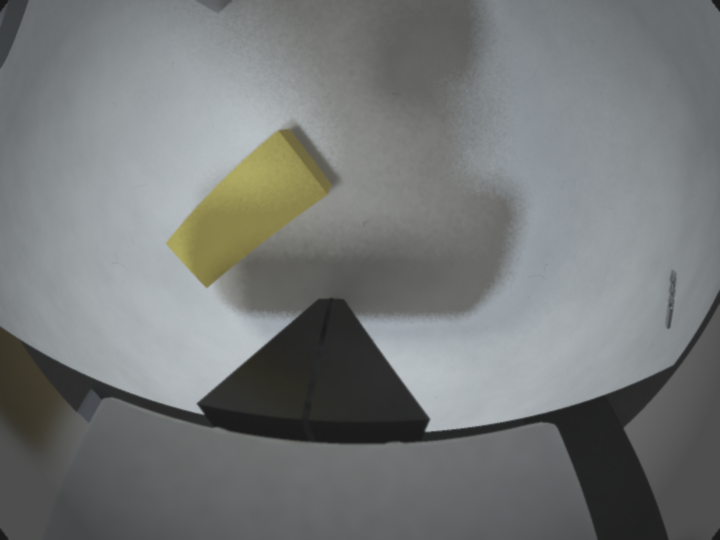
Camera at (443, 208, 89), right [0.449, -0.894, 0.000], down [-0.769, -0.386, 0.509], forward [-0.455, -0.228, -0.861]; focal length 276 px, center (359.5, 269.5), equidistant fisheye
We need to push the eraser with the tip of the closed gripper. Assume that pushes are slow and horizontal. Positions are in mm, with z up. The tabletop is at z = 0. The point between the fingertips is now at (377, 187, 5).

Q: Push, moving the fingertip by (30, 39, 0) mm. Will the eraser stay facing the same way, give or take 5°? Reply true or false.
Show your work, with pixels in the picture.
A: The push goes from (332, 310) to (259, 202).
In the picture, it goes mostly up.
The center of mass is at (240, 213).
The push's line passes right of the center of mass.
Pushing up, right of the center of mass, turns it counterclockwise.
Answer: false

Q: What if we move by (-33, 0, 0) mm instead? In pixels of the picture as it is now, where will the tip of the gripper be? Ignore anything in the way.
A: (305, 358)

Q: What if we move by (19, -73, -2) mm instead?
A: (493, 331)

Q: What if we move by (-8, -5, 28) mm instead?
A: (330, 384)

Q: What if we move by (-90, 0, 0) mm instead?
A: (276, 409)
